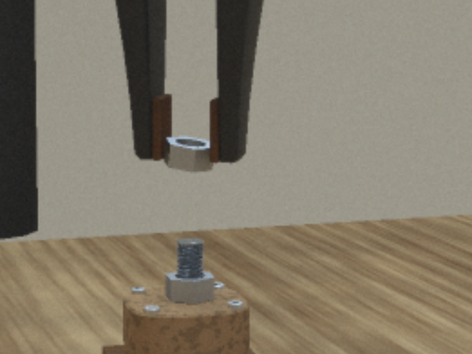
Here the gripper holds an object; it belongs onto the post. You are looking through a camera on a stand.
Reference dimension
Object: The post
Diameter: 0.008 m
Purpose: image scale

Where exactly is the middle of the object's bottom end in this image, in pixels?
(187, 165)

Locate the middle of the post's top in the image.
(190, 240)

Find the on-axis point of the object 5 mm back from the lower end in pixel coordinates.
(189, 148)

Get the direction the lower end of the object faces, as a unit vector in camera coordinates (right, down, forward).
[-0.14, 0.95, 0.26]

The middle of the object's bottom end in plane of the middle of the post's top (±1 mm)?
No

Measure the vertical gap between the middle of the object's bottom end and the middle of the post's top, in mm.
21.6

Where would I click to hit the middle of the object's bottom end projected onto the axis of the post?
(190, 165)

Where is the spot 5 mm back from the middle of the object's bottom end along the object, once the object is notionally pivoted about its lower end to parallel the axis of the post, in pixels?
(187, 148)

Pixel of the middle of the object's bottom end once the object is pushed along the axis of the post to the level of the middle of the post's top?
(187, 240)

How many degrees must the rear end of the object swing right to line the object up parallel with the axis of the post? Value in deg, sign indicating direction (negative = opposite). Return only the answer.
-6.9

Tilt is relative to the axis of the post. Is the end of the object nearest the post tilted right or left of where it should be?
left

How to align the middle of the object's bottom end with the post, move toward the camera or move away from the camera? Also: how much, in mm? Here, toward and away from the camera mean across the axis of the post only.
Hard to tell from this view: somewhere between 2.0 mm toward and 10.0 mm away. I'd look again from closer, or from another side.

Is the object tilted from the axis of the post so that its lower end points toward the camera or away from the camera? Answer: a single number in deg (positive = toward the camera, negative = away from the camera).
-6.0

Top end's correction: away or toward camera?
away
